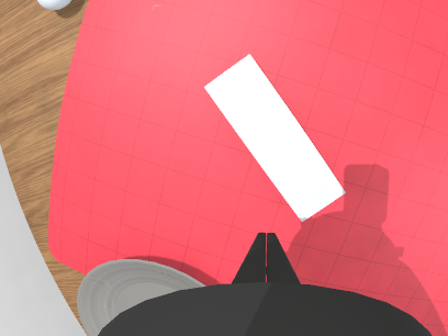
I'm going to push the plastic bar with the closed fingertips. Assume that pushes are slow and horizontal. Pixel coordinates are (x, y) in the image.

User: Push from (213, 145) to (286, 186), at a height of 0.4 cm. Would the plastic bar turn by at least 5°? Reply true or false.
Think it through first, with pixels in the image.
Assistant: In the image, it goes mostly right.
The center of mass is at (276, 139).
The push's line passes below the center of mass.
Pushing right, below the center of mass, turns it counterclockwise.
Answer: true
